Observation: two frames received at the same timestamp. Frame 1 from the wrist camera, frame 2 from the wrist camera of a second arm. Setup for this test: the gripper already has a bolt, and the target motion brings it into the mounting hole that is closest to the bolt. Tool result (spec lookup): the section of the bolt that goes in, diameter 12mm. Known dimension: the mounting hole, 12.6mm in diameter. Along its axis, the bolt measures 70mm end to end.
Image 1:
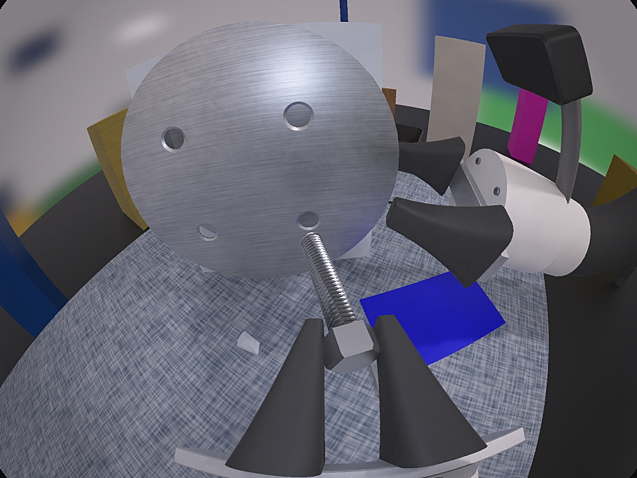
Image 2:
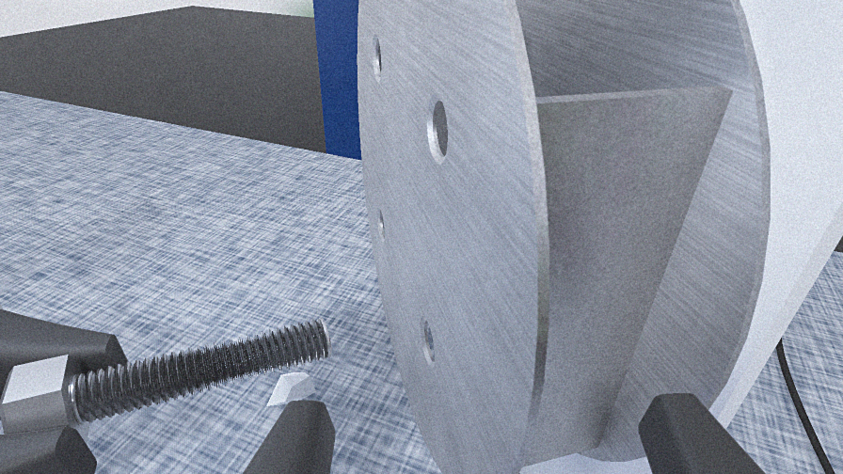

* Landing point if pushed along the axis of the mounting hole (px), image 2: [428, 319]
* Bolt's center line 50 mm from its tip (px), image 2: [119, 389]
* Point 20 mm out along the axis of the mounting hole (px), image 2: [361, 353]

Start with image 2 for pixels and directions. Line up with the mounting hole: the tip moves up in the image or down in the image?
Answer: Down

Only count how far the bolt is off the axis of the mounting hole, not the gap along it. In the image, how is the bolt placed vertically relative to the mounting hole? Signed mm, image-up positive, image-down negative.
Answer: +6.3 mm
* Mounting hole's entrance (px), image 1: [308, 220]
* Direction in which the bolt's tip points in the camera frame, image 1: [-0.24, -0.60, 0.76]
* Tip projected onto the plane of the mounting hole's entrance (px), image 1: [307, 208]
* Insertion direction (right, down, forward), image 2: [0.96, -0.13, 0.24]
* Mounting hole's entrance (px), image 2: [427, 341]
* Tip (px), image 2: [326, 337]

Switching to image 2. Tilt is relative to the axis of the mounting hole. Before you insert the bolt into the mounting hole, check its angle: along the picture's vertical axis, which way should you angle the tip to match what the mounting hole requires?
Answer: Down

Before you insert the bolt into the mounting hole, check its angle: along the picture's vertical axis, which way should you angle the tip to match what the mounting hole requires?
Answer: Down
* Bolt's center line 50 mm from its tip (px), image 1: [340, 318]

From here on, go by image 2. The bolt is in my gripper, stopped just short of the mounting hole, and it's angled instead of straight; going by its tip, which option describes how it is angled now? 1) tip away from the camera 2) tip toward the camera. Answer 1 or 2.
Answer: 1

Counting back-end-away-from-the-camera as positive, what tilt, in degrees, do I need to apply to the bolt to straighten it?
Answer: 8 degrees
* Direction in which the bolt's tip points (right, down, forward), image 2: [0.91, -0.16, 0.39]
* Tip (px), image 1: [311, 240]

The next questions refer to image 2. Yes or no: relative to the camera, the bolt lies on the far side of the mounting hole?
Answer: No
